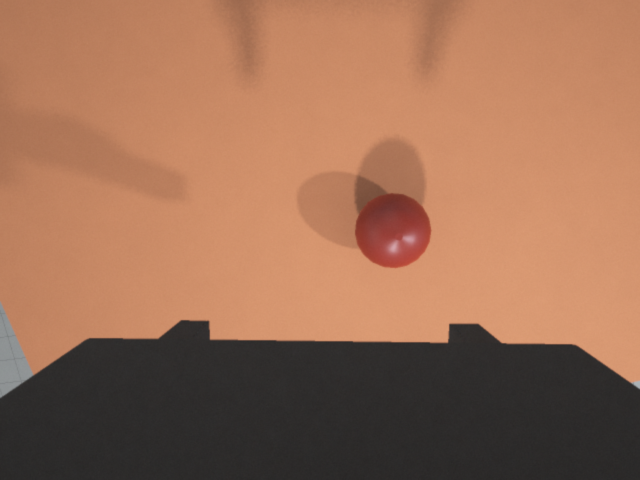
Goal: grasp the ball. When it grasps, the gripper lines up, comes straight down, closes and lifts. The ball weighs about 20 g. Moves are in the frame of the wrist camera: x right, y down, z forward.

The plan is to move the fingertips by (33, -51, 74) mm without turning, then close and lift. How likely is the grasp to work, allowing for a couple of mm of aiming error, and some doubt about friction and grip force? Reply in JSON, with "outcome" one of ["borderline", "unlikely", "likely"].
{"outcome": "borderline"}
